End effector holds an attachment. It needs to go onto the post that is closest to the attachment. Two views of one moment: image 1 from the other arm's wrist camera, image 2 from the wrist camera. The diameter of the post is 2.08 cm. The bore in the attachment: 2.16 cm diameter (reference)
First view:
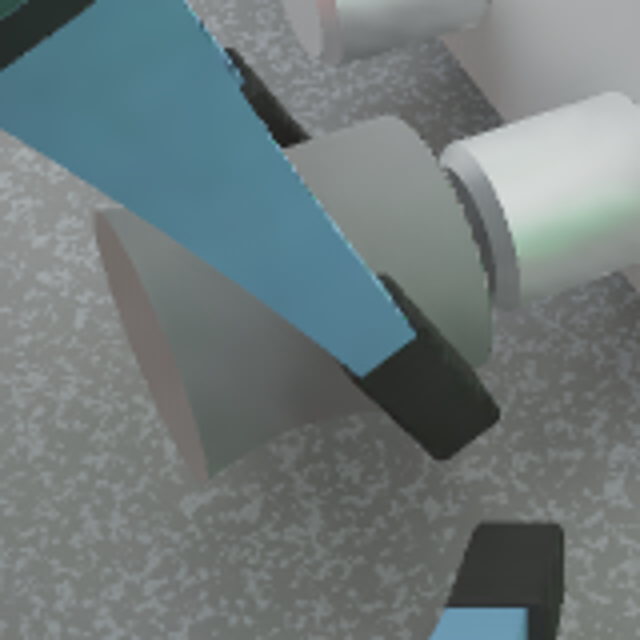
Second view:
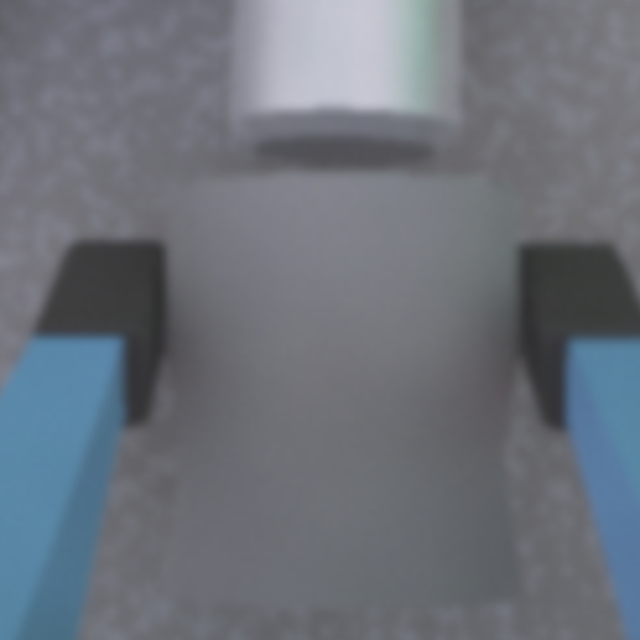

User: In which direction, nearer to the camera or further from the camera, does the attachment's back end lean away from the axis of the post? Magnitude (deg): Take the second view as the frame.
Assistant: 0.4° further

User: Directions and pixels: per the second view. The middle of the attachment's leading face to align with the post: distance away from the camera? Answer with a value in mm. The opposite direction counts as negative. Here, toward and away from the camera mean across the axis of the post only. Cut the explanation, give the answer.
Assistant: 0.2

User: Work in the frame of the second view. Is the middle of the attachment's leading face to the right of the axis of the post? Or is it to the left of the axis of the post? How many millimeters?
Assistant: 0.2 mm left
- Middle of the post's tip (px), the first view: [463, 233]
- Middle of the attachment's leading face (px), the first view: [431, 242]
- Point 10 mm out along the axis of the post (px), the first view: [384, 261]
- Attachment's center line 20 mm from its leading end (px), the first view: [267, 304]
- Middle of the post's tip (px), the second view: [344, 150]
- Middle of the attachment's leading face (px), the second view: [341, 194]
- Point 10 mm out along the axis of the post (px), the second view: [342, 263]
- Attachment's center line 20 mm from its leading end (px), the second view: [342, 427]
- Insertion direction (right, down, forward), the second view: [0.03, -0.97, 0.26]
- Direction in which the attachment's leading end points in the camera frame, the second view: [0.01, -0.97, 0.25]
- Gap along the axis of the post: 4.0 mm
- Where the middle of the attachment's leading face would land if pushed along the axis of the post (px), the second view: [342, 150]
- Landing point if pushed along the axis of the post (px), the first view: [462, 231]

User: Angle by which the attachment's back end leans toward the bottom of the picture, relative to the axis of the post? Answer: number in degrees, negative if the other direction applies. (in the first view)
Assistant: 1.1
